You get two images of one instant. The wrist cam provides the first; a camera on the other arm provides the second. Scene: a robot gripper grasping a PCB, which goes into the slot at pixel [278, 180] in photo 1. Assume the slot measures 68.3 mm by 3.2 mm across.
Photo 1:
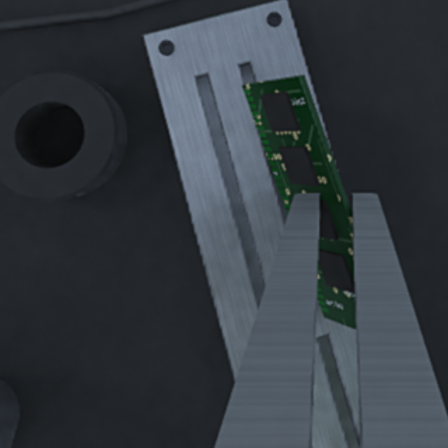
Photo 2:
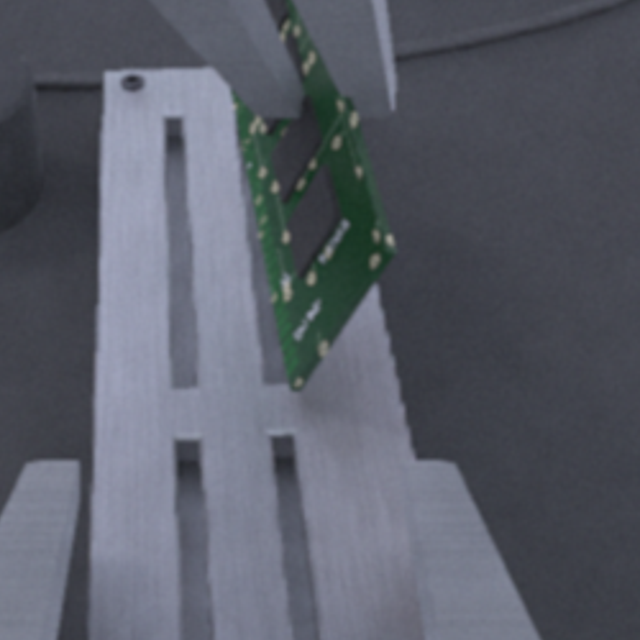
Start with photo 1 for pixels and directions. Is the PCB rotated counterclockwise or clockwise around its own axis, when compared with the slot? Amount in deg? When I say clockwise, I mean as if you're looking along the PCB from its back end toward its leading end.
Counterclockwise, 6.4°
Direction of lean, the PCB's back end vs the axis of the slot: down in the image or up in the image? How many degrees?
Down, 1.5°
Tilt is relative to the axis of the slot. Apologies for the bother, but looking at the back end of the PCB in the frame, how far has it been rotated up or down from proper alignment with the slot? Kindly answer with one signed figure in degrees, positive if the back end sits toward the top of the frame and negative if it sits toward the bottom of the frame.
-1.5°
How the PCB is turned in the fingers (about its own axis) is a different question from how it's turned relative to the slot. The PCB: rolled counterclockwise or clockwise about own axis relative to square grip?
Counterclockwise
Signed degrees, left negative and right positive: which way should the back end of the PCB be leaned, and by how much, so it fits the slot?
-22.9°
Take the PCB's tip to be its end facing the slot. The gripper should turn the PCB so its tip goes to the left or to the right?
So the tip goes to the right.
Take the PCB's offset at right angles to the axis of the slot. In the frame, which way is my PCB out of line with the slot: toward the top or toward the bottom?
bottom
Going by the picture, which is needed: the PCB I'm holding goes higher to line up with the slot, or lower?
higher
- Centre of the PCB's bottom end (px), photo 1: x=285, y=201
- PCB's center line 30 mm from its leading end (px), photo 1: x=348, y=210
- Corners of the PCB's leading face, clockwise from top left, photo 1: x=242, y=89, x=247, y=87, x=326, y=310, x=322, y=313
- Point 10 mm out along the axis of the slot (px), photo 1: x=282, y=181
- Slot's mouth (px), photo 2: x=258, y=230
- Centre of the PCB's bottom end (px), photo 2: x=258, y=212
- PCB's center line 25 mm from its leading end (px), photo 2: x=325, y=96
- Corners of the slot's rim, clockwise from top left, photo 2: x=235, y=112, x=253, y=111, x=287, y=381, x=264, y=382
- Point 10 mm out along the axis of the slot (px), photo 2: x=258, y=179
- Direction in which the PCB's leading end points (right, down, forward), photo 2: [-0.38, 0.69, 0.61]
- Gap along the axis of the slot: 8 mm
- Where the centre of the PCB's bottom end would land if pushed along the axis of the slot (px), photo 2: x=257, y=252
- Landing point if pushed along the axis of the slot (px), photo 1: x=282, y=199
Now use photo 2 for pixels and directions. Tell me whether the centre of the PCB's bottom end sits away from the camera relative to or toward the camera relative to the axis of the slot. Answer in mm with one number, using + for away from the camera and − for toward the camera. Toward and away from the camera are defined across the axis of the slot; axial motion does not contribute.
-5
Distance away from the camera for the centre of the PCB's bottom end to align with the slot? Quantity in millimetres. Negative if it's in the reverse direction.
5
